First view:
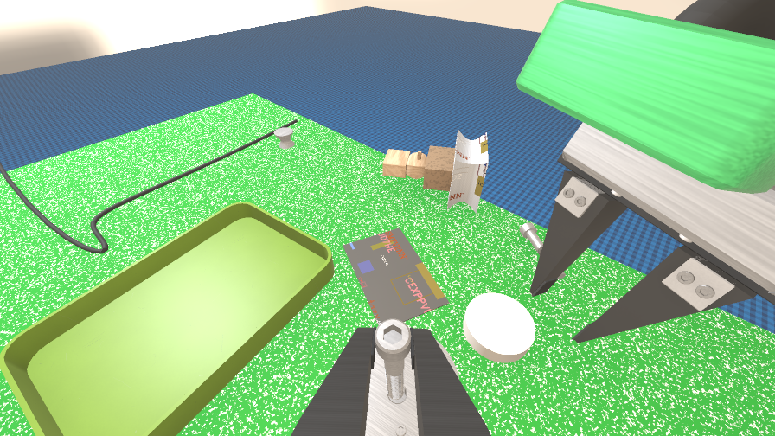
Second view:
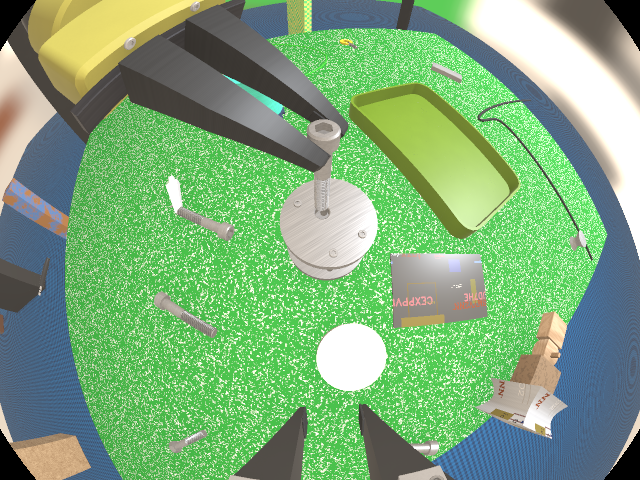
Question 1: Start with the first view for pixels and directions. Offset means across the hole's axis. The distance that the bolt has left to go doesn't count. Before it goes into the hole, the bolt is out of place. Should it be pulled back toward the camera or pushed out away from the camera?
Pushed out

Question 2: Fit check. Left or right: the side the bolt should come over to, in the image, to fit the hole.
Right

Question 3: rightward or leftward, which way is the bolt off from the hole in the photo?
leftward

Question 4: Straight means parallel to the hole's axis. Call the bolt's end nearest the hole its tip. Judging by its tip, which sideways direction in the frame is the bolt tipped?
Right
